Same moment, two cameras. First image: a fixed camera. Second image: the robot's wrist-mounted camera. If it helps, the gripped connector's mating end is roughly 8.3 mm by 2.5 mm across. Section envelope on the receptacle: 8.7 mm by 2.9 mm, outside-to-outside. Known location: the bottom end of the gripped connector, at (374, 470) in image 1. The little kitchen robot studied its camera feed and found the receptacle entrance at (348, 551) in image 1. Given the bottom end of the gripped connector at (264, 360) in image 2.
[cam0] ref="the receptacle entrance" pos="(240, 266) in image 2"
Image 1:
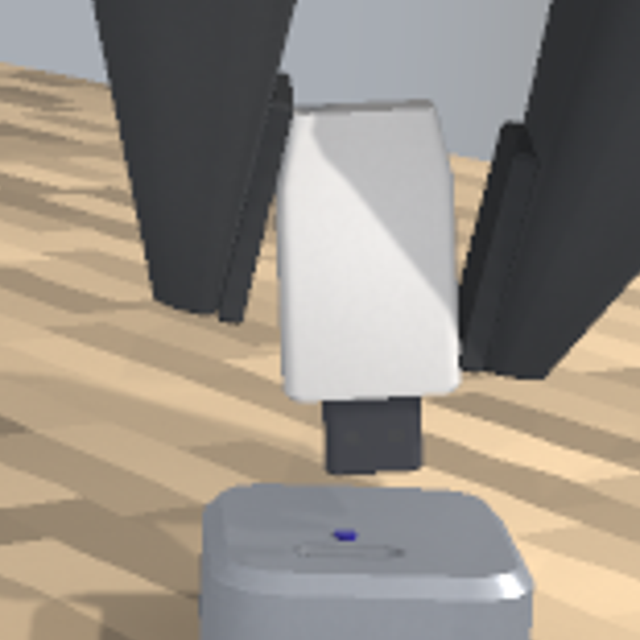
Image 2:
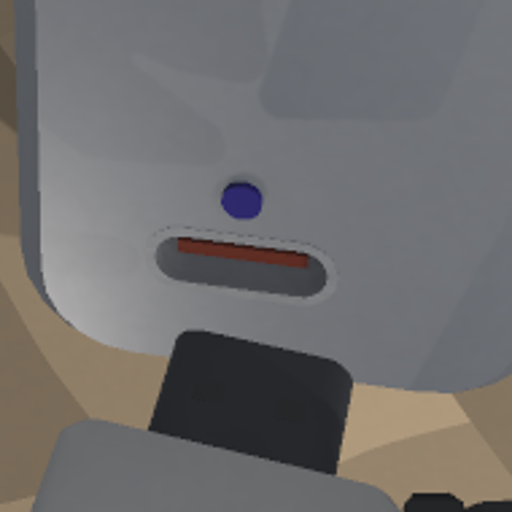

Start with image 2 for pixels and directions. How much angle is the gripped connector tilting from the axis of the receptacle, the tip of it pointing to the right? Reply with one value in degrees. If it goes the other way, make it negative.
5
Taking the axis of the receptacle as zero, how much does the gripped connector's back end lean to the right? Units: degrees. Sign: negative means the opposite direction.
-5
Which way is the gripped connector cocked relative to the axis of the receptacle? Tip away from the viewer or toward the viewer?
toward
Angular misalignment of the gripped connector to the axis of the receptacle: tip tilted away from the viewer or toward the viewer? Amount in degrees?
toward, 3°
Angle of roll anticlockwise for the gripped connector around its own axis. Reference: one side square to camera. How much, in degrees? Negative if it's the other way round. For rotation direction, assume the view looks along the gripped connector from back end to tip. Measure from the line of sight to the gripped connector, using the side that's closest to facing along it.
8
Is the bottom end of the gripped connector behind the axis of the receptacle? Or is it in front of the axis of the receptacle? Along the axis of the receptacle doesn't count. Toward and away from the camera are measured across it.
in front
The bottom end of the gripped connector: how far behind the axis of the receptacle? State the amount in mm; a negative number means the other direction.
-1.3
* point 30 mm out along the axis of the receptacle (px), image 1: (367, 197)
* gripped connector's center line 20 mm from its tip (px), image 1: (365, 237)
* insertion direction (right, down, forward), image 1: [-0.05, 1.00, 0.08]
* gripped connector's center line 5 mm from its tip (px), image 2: (240, 454)
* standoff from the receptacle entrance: 6.7 mm
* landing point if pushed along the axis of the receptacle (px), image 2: (278, 252)
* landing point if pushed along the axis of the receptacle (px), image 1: (370, 548)
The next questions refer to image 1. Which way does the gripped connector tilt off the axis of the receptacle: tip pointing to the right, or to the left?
right
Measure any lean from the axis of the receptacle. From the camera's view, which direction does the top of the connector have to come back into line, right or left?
Right
